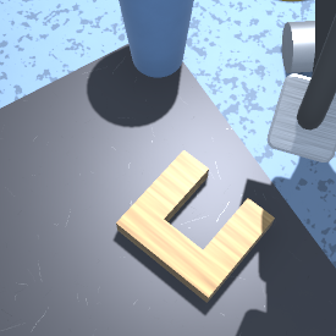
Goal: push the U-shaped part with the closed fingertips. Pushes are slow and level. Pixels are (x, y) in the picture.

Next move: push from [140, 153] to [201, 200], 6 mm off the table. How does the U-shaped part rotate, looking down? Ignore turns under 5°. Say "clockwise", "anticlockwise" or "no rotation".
clockwise
